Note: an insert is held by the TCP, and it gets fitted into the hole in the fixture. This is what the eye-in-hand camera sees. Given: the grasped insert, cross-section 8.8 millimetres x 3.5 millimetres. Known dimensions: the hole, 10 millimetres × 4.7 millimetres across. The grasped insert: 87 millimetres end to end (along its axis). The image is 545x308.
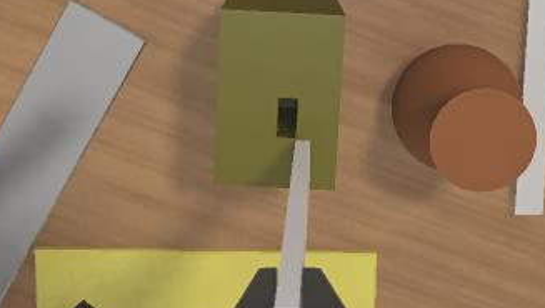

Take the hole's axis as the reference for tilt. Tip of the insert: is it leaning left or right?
Right.
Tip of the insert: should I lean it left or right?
Left.
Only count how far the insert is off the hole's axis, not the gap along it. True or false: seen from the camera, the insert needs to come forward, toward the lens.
True
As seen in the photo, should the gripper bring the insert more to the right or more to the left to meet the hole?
It should bring it more to the left.
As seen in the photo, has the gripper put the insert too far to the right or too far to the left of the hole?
It has put it too far to the right.
